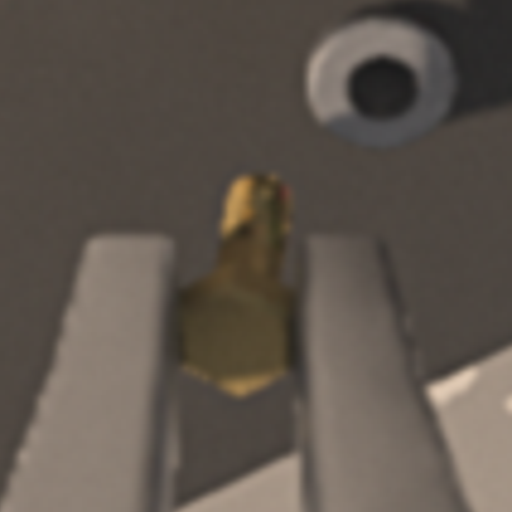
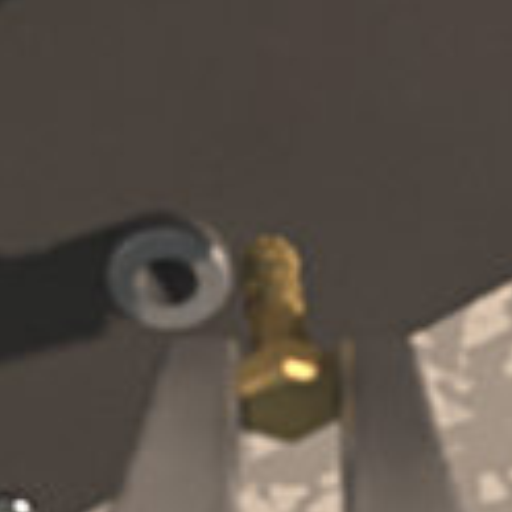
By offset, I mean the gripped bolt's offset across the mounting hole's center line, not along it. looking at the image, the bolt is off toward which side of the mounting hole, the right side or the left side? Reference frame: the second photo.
the right side
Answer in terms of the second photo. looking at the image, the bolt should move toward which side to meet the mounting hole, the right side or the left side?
the left side
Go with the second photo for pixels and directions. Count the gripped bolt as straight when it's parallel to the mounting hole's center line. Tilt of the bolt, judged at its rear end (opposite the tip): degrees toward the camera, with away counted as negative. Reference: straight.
-3°
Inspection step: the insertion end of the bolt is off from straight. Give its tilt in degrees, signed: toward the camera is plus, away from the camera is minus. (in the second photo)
3°
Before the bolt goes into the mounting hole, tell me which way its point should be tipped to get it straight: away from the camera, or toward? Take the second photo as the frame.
Away
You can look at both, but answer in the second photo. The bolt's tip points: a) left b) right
a
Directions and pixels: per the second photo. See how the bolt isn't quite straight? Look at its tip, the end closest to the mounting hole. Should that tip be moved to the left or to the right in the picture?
Right
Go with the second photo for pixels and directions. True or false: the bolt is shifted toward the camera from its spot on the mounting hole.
True
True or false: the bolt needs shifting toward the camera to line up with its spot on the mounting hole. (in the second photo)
False
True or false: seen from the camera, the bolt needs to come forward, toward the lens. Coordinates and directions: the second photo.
False
